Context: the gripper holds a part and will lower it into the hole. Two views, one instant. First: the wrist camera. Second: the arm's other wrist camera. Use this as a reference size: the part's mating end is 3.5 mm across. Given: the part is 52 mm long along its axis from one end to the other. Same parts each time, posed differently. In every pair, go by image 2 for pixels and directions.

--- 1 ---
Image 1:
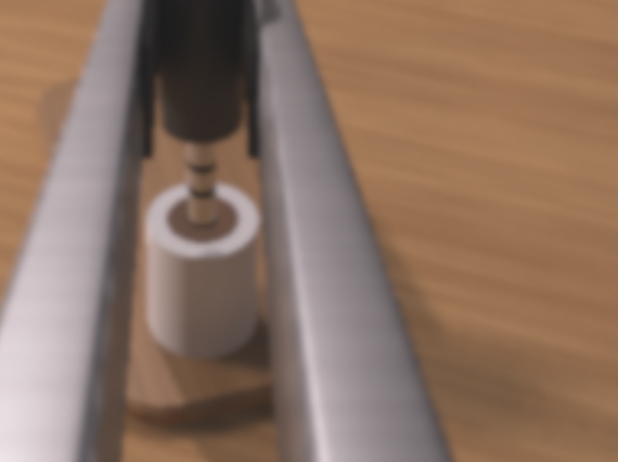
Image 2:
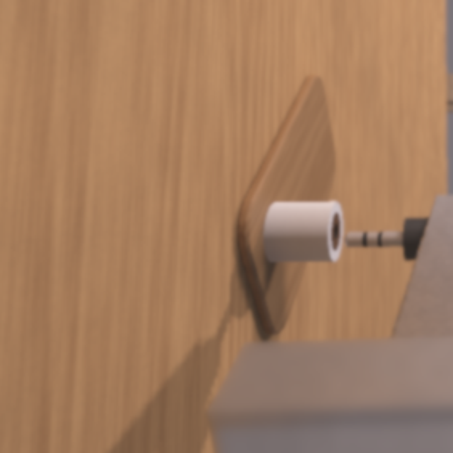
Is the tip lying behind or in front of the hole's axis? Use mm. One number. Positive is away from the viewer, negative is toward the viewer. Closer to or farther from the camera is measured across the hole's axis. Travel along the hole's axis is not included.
-3.8

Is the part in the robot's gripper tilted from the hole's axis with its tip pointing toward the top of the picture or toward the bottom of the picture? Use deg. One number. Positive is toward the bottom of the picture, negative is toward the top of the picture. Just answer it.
0

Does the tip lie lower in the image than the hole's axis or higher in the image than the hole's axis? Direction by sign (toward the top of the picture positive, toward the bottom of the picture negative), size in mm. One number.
-2.0

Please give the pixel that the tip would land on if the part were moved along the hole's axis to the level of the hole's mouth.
[331, 240]

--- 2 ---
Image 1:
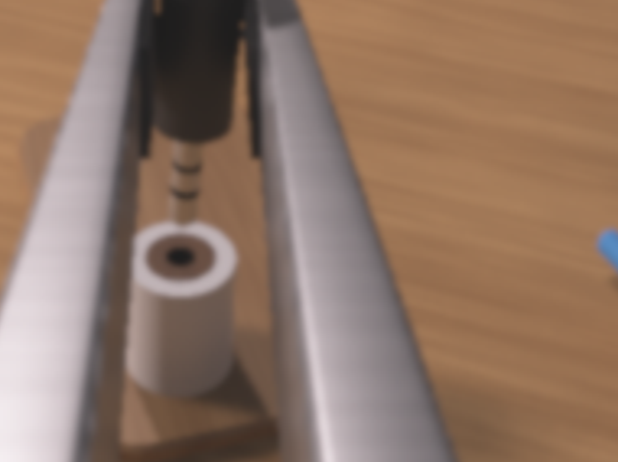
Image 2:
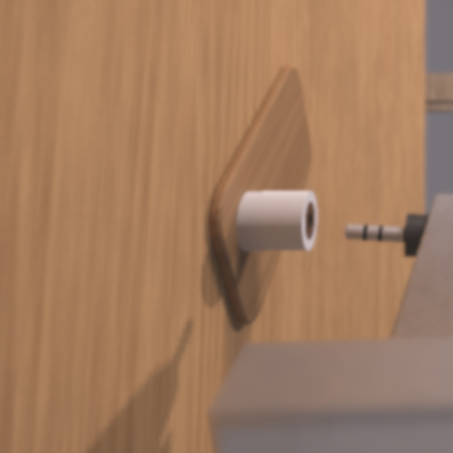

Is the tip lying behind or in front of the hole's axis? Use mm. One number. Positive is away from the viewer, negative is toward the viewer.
-4.9

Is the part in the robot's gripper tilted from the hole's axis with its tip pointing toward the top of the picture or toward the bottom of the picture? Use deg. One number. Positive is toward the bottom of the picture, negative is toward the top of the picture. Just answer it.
-4

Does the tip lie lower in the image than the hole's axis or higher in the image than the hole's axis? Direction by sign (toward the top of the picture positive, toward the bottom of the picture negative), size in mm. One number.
-2.7

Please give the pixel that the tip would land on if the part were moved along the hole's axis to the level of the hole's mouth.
[304, 232]

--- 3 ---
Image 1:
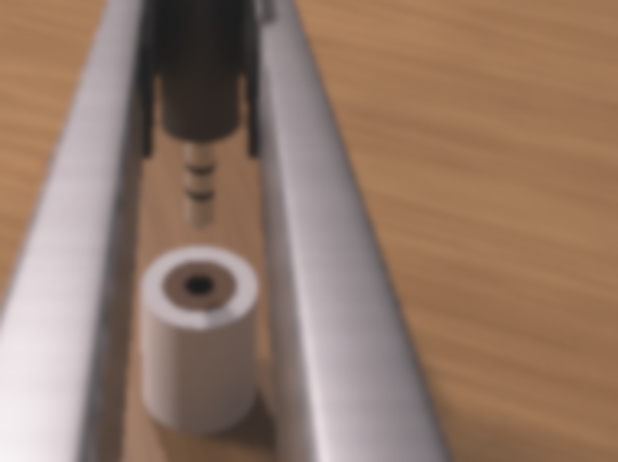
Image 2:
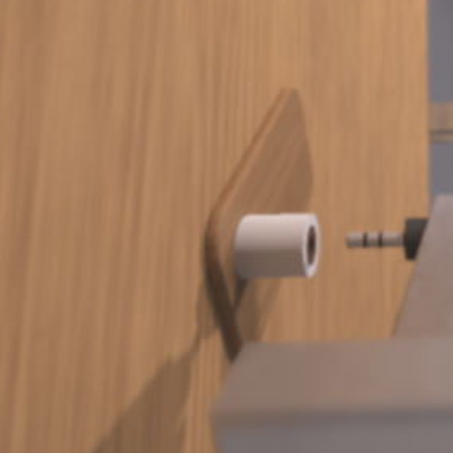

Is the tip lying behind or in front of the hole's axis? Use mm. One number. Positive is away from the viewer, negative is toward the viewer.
+1.6

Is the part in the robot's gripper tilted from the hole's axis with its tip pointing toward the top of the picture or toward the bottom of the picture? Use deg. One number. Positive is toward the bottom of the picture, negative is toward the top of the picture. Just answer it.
0

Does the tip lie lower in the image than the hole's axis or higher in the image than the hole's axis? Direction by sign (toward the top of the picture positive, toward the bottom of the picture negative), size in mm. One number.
+0.7

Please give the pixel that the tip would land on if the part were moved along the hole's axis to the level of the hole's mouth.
[313, 241]
